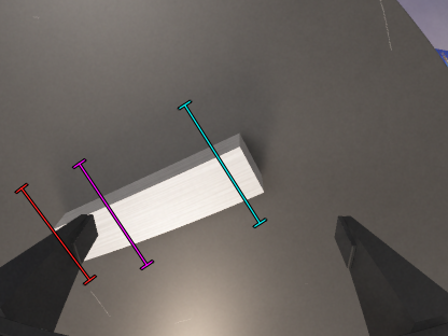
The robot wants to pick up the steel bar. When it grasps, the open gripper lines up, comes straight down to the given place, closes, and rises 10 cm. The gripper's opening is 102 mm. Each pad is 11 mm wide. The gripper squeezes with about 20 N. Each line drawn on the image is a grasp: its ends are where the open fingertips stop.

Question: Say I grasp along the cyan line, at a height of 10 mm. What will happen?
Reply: It swings in the fingers, since they grip too far from its center of mass.
